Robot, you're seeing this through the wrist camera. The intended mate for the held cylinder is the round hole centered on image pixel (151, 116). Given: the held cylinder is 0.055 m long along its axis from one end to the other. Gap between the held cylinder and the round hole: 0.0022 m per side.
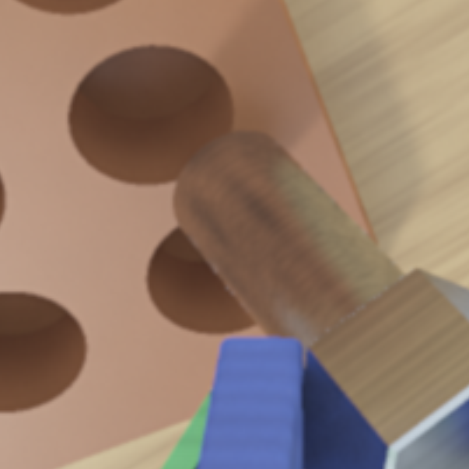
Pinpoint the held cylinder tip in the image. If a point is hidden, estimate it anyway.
[226, 180]
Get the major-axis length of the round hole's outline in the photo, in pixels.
166 px
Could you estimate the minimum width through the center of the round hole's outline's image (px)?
139 px
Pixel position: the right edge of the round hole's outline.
[233, 104]
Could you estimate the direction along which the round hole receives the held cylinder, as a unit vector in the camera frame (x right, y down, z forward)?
[-0.21, -0.46, 0.87]
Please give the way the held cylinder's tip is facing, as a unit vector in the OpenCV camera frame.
[-0.52, -0.40, 0.75]
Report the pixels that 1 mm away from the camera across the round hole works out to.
7.2
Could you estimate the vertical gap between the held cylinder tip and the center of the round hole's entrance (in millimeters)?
5 mm
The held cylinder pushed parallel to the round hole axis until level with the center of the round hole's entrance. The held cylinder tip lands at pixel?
[222, 158]
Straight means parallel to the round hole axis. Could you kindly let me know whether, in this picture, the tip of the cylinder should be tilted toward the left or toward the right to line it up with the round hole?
The tip should be tilted toward the right.
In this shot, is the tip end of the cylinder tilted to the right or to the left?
It's tilted to the left.
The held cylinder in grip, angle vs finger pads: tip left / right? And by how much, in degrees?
Left, 32°
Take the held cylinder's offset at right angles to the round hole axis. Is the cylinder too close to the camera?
No.
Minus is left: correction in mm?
-8 mm
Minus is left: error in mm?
8 mm
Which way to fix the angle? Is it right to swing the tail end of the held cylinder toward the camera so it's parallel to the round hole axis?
Yes
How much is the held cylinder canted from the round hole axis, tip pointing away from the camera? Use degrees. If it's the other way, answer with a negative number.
-2
